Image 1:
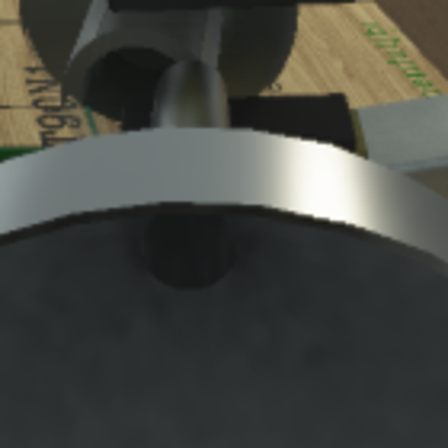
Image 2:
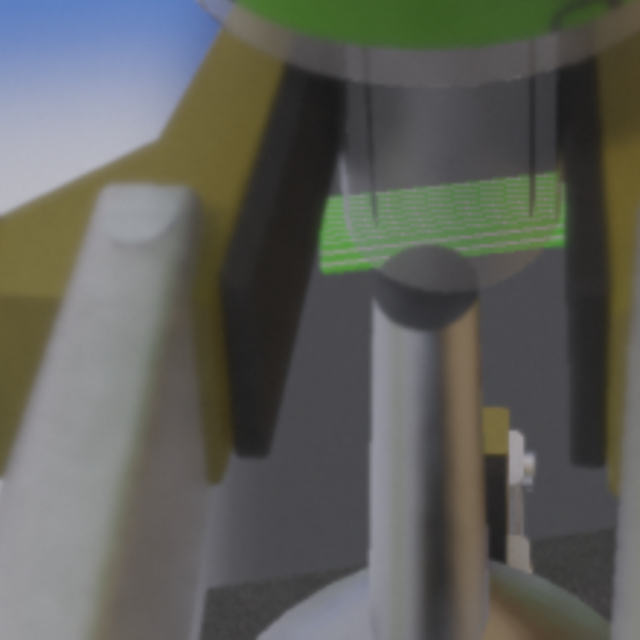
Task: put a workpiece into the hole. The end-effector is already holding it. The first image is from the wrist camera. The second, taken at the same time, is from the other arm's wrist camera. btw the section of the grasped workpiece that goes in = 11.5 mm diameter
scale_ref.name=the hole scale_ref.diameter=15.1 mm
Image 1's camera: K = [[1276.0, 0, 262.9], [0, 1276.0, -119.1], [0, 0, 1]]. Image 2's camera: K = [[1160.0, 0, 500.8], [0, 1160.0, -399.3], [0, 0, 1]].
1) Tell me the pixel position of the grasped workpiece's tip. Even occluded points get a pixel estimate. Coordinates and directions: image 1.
[191, 93]

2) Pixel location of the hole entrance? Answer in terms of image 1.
[136, 99]

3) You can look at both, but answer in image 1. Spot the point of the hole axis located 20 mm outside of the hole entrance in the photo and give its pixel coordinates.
[117, 173]

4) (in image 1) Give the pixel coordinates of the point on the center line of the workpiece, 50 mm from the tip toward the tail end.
[189, 317]

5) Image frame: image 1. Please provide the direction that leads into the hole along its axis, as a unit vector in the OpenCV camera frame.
[0.01, -0.27, 0.96]

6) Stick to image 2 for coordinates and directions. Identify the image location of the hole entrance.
[453, 195]

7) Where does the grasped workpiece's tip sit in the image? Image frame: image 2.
[426, 286]

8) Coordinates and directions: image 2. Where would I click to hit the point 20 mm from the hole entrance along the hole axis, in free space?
[457, 354]

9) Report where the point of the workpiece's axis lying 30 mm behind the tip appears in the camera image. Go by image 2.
[428, 545]

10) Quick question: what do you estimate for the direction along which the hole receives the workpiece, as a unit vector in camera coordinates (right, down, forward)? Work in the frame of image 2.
[-0.01, -0.95, -0.32]

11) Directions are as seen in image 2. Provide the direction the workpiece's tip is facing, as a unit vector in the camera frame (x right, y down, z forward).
[0.01, -0.97, -0.26]

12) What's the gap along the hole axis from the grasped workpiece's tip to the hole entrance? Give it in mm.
2.4 mm

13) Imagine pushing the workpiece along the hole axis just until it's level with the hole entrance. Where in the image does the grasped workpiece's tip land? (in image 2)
[425, 264]

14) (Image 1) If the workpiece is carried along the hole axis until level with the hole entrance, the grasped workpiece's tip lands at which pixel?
[192, 85]

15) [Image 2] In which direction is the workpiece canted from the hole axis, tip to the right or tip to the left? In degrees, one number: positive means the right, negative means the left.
1

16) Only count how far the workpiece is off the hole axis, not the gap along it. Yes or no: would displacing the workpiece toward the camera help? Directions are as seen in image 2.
No

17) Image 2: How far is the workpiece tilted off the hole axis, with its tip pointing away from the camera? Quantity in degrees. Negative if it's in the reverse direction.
4
